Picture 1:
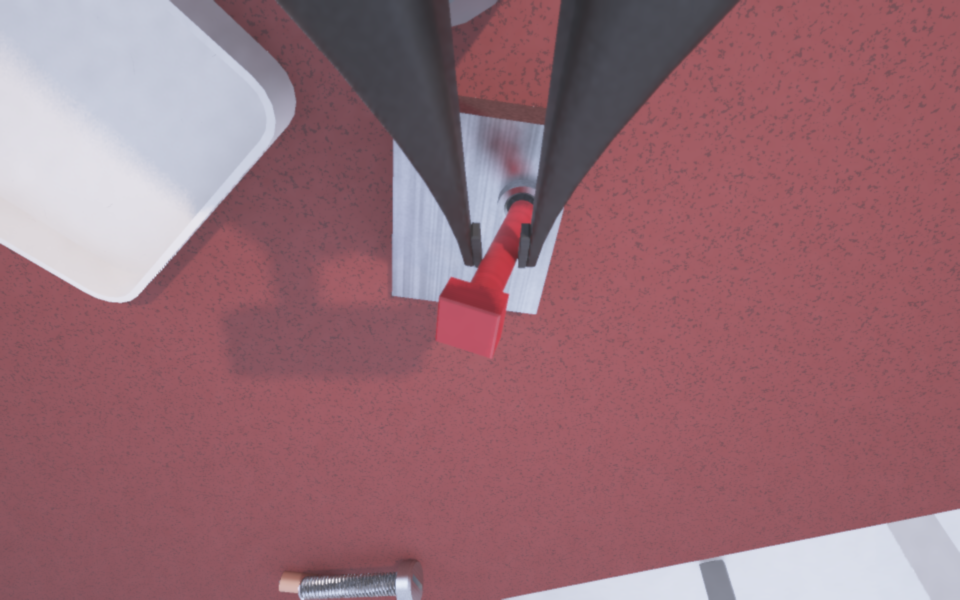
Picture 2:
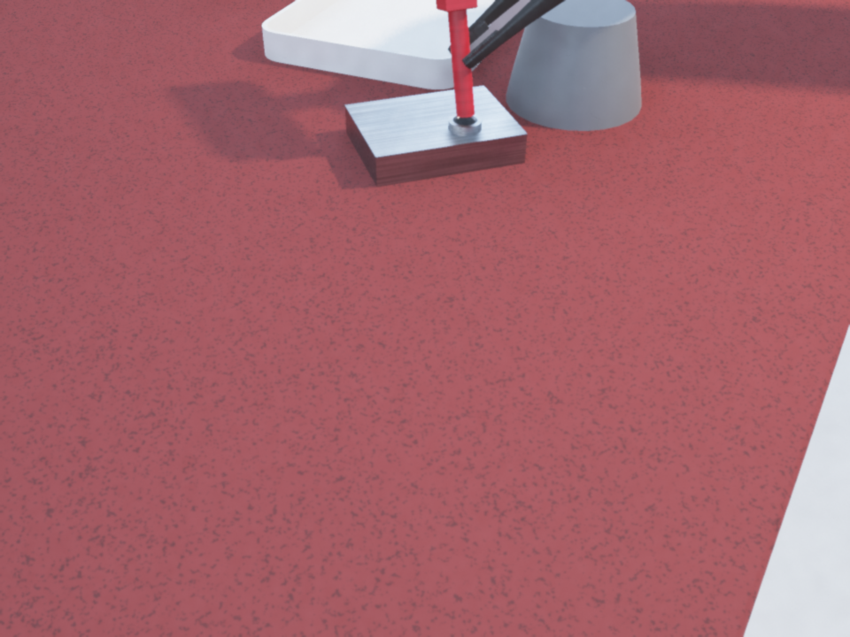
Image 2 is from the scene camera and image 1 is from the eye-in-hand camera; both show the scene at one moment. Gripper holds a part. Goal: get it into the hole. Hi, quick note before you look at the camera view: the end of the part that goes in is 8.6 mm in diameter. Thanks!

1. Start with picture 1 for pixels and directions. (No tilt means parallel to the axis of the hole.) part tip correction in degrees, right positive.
-14

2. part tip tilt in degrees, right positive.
14

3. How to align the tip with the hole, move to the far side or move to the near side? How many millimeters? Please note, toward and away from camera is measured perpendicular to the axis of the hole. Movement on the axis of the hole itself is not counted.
0.0 mm

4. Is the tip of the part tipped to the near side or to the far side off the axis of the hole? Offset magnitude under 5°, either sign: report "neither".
neither
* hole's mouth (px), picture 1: (521, 208)
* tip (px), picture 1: (523, 212)
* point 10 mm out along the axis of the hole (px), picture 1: (522, 225)
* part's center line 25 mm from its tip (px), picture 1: (501, 256)
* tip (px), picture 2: (465, 115)
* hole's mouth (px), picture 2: (465, 119)
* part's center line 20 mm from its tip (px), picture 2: (462, 70)
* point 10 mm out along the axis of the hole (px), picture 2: (465, 99)
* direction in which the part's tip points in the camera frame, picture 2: [0.10, 0.90, 0.43]
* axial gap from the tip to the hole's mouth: 2.6 mm
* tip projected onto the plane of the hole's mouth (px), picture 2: (465, 120)
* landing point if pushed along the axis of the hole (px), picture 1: (523, 208)
